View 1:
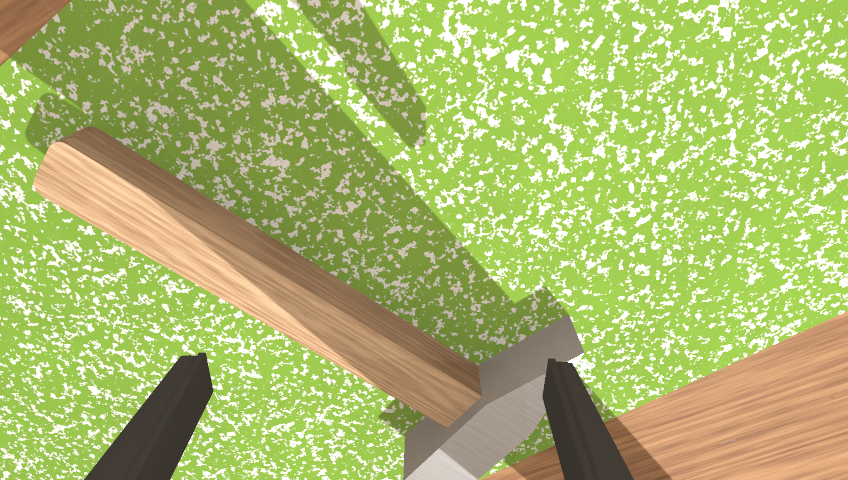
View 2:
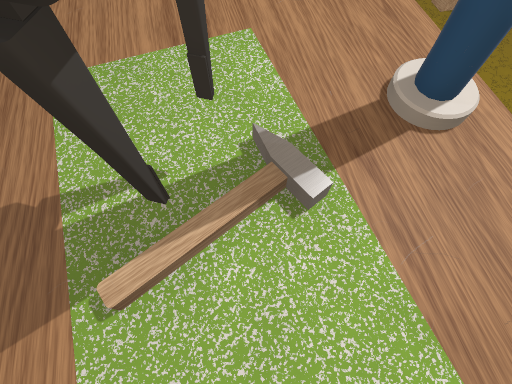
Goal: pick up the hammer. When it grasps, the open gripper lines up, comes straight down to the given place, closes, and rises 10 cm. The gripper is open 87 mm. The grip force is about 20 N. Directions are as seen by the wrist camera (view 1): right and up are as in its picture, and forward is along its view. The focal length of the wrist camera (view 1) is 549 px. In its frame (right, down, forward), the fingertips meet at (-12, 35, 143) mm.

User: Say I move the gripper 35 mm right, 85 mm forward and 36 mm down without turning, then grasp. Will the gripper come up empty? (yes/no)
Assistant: no

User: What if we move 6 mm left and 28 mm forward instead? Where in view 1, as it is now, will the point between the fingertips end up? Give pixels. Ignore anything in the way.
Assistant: (365, 352)

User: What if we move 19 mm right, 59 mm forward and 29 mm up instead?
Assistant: (442, 255)

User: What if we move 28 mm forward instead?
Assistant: (385, 352)

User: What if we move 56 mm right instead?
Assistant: (592, 374)

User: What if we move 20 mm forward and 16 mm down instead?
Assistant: (383, 413)

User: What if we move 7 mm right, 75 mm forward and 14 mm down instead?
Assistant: (410, 363)

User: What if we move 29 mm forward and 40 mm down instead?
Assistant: (385, 478)
